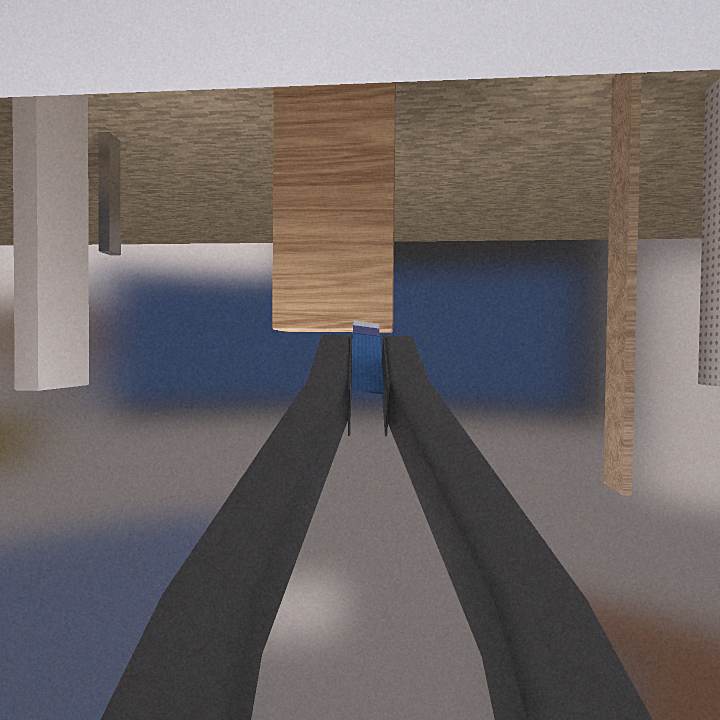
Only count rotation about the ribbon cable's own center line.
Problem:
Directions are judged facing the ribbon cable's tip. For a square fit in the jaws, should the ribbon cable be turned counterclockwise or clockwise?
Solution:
clockwise
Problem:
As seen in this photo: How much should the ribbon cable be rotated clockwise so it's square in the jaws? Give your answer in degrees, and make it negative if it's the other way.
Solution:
-7.2
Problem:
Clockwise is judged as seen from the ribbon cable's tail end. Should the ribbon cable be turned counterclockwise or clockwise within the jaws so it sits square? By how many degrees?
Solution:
counterclockwise, 7.2°
